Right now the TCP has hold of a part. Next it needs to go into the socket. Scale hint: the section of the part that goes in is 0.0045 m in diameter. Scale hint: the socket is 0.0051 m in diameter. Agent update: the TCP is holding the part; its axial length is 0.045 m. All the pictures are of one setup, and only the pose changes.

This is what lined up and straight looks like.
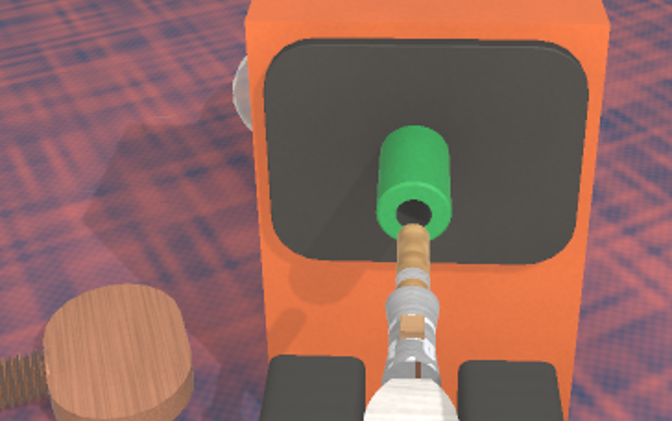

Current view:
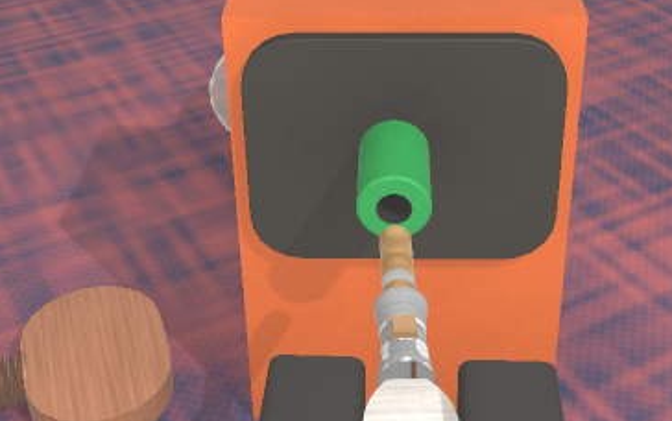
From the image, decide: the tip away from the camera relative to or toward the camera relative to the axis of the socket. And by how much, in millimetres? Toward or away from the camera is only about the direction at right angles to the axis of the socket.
Away, 2 mm
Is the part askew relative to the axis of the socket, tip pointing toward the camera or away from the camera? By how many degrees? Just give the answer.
Away, 0.4 deg
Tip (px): (394,238)
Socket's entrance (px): (394,209)
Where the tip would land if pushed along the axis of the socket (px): (394,218)

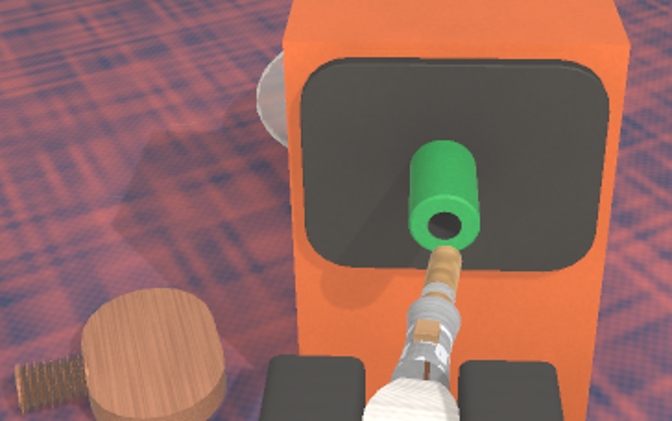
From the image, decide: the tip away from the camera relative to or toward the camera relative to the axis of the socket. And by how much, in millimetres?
Toward, 3 mm
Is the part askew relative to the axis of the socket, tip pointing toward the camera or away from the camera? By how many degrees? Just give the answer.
Away, 7.1 deg
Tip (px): (446,258)
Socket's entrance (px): (444,225)
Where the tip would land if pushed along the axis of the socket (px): (444,208)

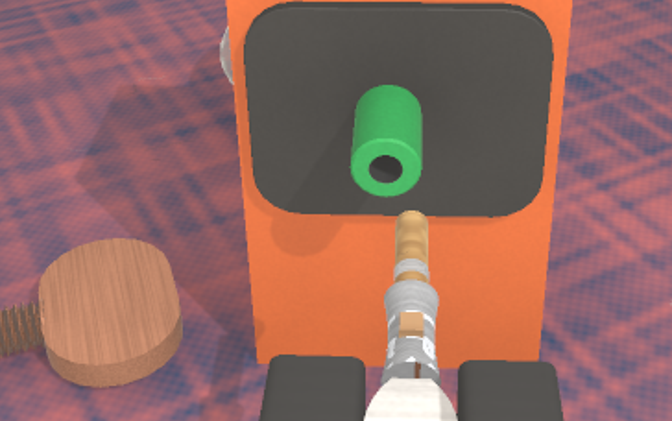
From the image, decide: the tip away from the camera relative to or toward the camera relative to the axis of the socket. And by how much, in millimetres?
Toward, 2 mm
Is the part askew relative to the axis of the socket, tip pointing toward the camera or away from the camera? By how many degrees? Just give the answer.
Toward, 2.5 deg
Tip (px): (411,222)
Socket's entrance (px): (385,169)
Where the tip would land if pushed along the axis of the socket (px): (412,159)

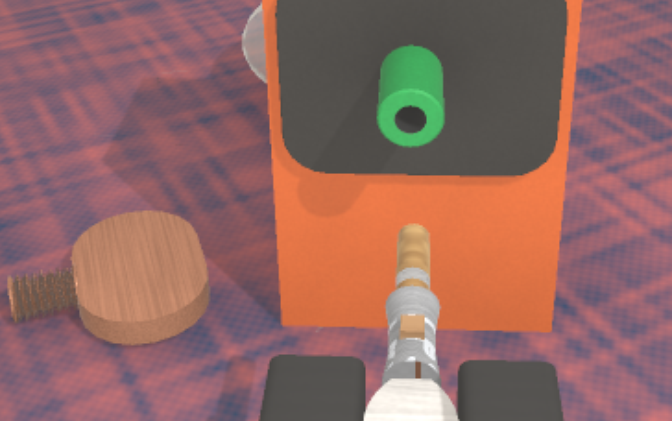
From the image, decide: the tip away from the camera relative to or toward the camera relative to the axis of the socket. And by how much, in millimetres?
Away, 3 mm
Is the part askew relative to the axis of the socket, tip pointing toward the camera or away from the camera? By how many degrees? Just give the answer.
0.0 deg
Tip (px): (413,236)
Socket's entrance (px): (410,119)
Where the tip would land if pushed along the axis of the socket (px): (414,134)

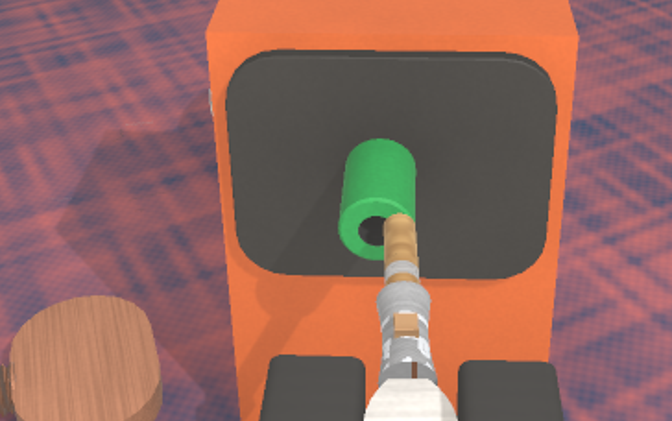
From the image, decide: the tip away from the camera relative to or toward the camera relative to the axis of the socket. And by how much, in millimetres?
Toward, 2 mm
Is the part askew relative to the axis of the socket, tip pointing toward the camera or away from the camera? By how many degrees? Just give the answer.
Toward, 3.3 deg
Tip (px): (399,225)
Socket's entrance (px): (376,231)
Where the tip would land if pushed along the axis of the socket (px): (399,220)

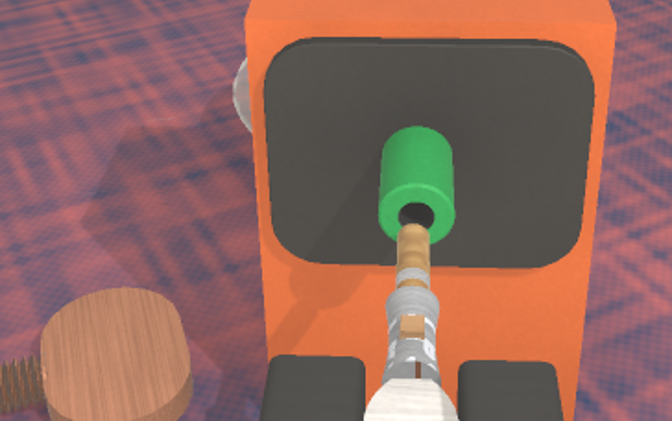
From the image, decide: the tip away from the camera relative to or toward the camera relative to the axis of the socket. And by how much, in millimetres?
Away, 1 mm
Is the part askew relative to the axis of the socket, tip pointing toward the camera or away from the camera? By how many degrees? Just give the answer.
Toward, 0.2 deg
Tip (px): (413,236)
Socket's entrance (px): (416,217)
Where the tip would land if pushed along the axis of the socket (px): (413,225)

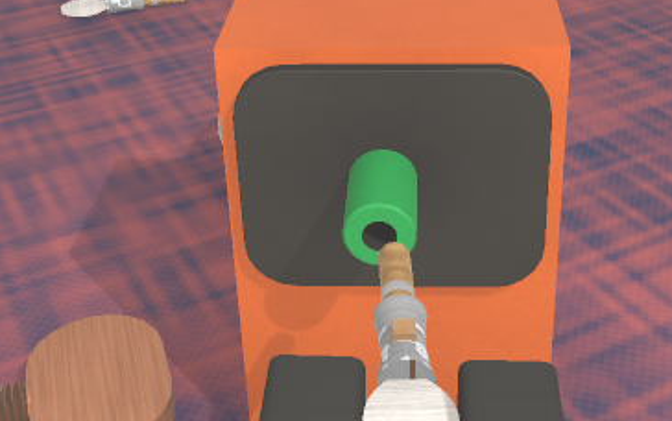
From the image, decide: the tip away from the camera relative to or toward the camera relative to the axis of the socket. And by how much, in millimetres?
Toward, 1 mm
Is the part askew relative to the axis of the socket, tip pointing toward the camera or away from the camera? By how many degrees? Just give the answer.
Away, 4.2 deg
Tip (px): (394,255)
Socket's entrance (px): (379,236)
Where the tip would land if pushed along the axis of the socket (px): (395,232)
